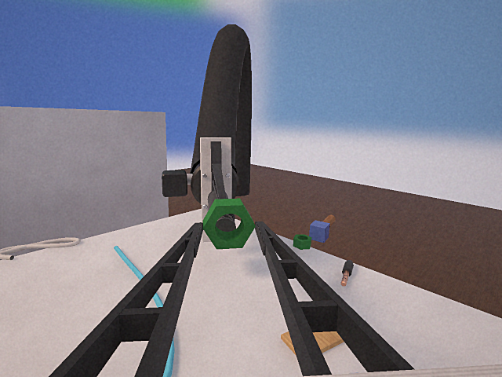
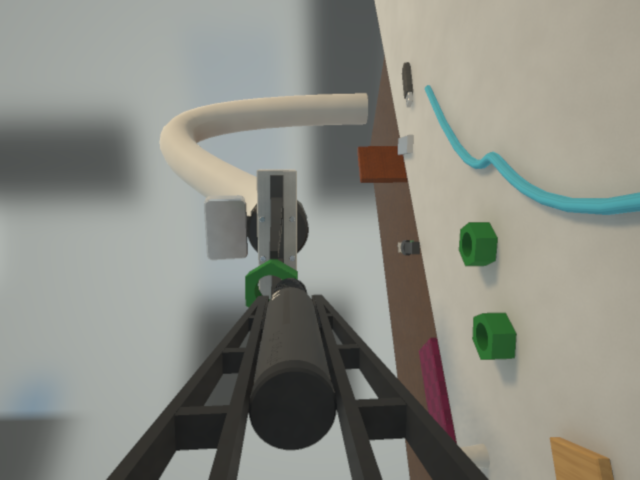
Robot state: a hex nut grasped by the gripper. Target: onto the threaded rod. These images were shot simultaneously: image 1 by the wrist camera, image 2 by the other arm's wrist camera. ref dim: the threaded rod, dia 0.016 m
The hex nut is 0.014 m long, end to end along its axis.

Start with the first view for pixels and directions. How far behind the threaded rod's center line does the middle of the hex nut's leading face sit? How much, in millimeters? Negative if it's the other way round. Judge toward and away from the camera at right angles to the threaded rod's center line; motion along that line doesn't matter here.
-9.0

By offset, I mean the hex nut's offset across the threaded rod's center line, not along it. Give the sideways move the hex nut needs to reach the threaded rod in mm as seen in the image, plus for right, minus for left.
-3.5 mm

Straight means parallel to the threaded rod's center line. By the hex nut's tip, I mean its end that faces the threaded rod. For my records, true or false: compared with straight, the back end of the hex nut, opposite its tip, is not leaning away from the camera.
False

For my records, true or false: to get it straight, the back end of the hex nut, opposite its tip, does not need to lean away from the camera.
True
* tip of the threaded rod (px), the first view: (224, 229)
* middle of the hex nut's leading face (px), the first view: (227, 219)
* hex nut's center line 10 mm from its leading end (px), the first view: (229, 225)
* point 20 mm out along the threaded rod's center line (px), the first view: (226, 240)
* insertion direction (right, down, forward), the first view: [-0.15, -0.15, 0.98]
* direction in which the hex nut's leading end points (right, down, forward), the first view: [-0.16, -0.23, 0.96]
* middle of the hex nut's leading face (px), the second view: (270, 291)
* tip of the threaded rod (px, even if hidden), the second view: (290, 293)
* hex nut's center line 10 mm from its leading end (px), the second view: (273, 286)
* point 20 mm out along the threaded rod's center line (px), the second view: (290, 283)
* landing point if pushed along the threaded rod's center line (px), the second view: (269, 297)
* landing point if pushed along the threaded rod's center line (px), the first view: (226, 214)
